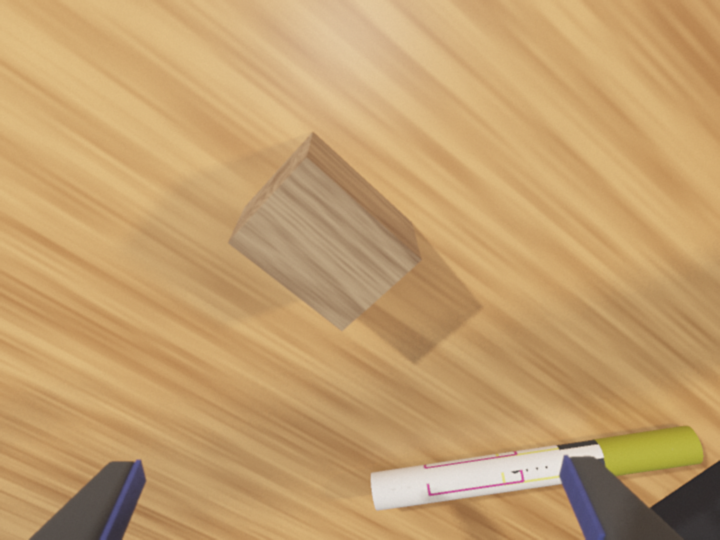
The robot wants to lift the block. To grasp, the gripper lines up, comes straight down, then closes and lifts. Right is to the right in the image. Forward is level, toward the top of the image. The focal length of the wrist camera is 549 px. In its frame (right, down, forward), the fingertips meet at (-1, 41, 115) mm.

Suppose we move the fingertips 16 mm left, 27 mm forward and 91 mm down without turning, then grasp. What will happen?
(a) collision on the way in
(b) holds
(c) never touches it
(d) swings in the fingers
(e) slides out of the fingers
e

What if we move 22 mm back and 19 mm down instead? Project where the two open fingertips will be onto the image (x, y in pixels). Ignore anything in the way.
(183, 474) and (521, 470)

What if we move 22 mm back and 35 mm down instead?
(200, 428) and (505, 425)

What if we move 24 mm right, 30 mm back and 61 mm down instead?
(294, 388) and (554, 386)
